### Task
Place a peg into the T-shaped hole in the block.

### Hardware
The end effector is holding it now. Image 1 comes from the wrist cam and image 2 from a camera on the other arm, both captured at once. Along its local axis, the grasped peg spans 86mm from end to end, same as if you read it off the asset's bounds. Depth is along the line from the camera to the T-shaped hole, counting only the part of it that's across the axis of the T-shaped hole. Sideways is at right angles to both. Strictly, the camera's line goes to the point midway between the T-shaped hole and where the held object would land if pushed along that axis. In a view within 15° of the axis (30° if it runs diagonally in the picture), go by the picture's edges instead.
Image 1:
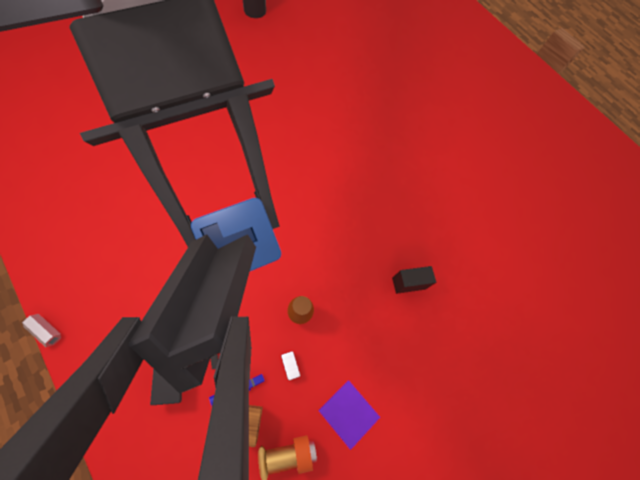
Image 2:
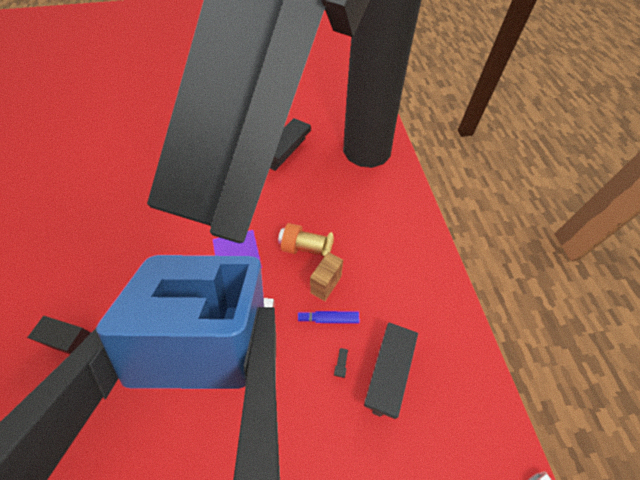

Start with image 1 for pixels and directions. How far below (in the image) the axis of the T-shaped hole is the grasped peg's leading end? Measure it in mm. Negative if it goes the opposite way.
3.8
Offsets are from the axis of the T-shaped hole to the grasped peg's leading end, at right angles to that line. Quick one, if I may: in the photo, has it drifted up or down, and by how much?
Down, 3.8 mm
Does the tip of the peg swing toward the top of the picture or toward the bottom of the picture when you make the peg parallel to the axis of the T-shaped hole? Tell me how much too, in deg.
Down, 25°
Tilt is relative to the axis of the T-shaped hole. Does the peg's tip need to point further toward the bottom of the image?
Yes
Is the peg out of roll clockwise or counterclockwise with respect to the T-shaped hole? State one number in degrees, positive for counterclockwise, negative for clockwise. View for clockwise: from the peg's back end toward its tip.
10
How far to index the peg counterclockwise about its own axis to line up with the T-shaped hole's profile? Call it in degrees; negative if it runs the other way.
-10
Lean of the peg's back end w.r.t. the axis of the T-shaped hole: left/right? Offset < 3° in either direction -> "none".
Left
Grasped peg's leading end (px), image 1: (229, 250)
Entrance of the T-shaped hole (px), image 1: (232, 242)
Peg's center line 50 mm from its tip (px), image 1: (209, 301)
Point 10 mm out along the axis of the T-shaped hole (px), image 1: (232, 243)
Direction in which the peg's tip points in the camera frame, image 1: [-0.03, -0.47, 0.88]
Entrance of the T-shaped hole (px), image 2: (199, 288)
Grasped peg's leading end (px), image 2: (197, 219)
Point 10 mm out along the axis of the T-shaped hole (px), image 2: (194, 267)
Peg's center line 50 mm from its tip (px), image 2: (242, 75)
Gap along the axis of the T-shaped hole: 28.7 mm
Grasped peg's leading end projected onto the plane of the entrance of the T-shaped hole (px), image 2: (209, 283)
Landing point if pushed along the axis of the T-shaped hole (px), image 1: (229, 248)
